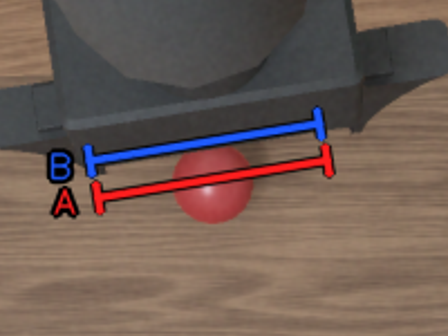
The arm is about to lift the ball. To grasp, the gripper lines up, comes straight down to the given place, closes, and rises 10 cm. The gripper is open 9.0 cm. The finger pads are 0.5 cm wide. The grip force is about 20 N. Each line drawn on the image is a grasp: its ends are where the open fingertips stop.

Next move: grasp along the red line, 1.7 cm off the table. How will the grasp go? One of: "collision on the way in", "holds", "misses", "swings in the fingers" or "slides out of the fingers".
holds
